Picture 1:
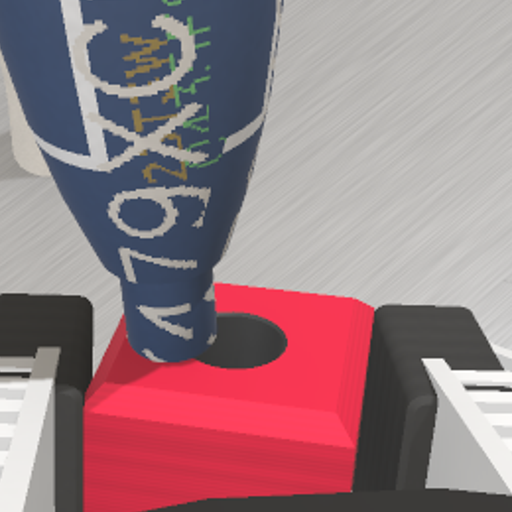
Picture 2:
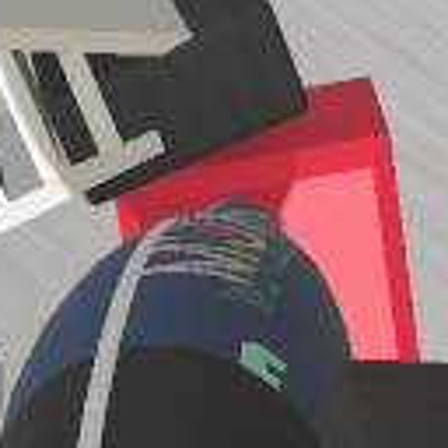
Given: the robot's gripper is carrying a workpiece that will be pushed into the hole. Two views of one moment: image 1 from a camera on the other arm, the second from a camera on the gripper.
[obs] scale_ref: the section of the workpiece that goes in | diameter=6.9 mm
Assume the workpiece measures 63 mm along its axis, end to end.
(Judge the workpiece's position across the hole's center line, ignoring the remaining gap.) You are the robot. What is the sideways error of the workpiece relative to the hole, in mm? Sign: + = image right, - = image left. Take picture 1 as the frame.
-4.7 mm
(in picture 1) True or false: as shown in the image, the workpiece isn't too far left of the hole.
False
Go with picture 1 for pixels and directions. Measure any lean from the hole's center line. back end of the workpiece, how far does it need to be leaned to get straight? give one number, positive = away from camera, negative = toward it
+6°
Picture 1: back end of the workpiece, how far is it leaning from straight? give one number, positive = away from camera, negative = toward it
-6°
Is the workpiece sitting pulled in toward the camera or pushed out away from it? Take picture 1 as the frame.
Pulled in toward the camera, 0.7 mm.
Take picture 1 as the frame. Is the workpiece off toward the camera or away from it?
toward
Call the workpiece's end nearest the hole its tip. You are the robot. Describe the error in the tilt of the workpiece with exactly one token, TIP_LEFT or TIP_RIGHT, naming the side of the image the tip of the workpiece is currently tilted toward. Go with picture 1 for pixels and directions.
TIP_RIGHT
